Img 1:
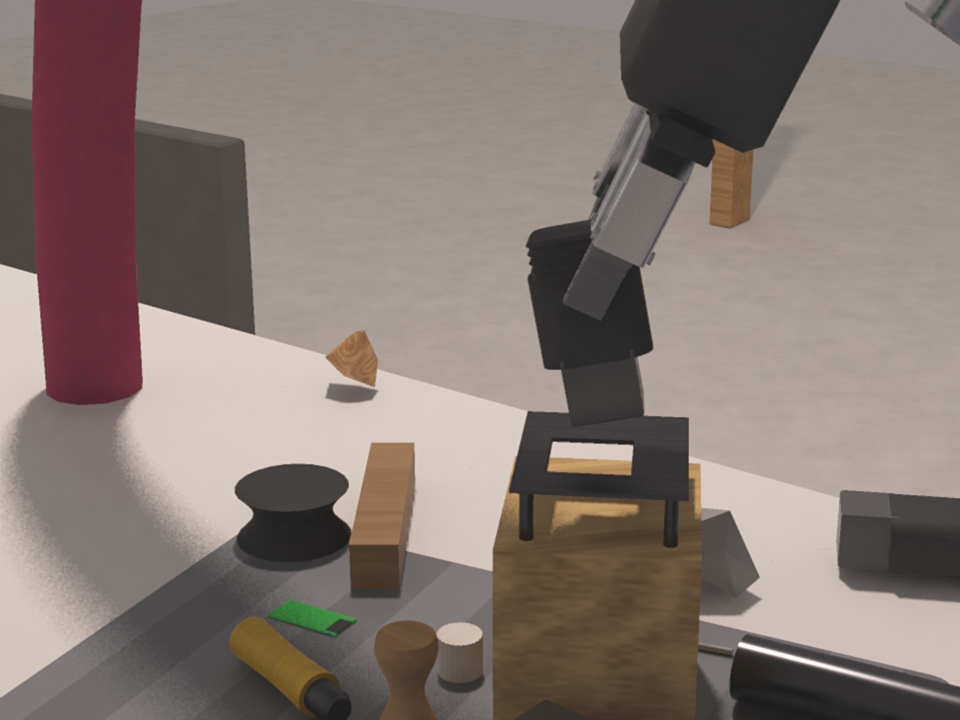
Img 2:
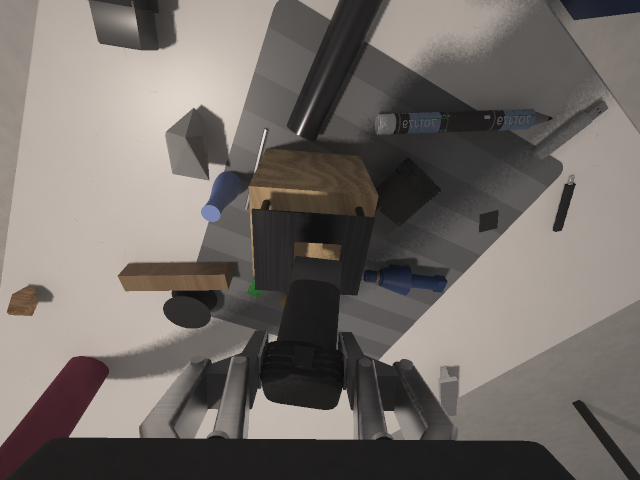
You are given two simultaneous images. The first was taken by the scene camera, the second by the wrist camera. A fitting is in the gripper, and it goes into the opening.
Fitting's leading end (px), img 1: [608, 412]
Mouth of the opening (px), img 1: [590, 455]
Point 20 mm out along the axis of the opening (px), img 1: [591, 403]
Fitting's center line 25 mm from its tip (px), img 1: [596, 343]
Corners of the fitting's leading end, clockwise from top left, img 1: [575, 409], [643, 398], [643, 416], [573, 427]
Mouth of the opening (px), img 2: [316, 262]
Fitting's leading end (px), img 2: [317, 272]
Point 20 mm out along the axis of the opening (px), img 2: [316, 284]
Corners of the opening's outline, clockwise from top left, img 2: [294, 242], [342, 245], [336, 281], [292, 279]
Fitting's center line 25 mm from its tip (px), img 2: [312, 309]
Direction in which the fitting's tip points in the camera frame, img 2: [0.12, -0.70, 0.70]
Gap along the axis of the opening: 16.8 mm
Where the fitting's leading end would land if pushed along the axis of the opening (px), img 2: [317, 255]
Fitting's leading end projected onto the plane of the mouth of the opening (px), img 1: [607, 456]
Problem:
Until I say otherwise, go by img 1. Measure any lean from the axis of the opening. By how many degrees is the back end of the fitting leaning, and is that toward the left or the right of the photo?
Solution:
11°, toward the left.
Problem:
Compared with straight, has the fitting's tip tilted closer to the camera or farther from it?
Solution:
Closer to the camera.
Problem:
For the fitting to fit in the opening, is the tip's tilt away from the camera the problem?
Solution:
No
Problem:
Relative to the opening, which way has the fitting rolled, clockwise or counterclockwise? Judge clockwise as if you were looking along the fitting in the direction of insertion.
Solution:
Counterclockwise
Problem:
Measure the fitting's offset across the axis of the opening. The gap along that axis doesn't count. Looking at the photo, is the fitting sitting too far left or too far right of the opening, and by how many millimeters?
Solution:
Too far right, 6.0 mm
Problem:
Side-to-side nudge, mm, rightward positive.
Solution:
-6.0 mm
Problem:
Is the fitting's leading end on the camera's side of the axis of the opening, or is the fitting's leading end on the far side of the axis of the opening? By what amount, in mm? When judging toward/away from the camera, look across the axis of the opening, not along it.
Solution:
0.5 mm to the camera's side
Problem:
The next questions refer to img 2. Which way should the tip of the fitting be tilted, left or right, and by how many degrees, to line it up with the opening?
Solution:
Left, 8 degrees
